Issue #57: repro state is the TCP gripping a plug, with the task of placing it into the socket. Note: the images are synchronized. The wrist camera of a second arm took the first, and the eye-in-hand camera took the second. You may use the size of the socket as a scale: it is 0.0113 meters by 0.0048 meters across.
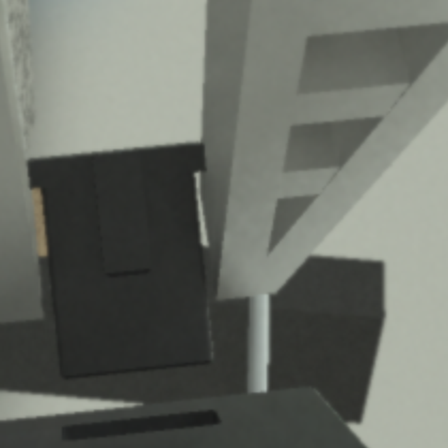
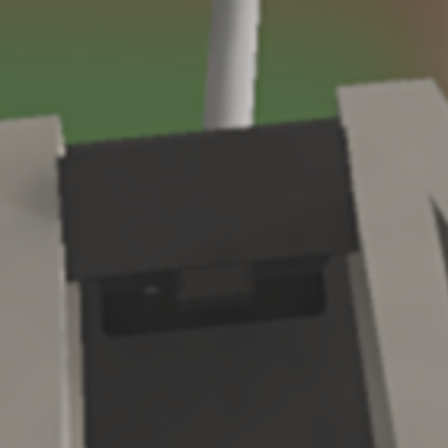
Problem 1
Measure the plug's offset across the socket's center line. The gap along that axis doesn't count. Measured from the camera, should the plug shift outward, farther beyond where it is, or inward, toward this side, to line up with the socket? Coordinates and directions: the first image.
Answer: Inward
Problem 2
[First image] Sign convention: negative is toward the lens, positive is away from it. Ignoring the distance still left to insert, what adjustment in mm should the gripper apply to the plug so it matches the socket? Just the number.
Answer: -1.6
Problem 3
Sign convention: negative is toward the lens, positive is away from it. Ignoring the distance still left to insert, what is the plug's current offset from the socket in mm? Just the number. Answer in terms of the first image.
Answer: 1.6
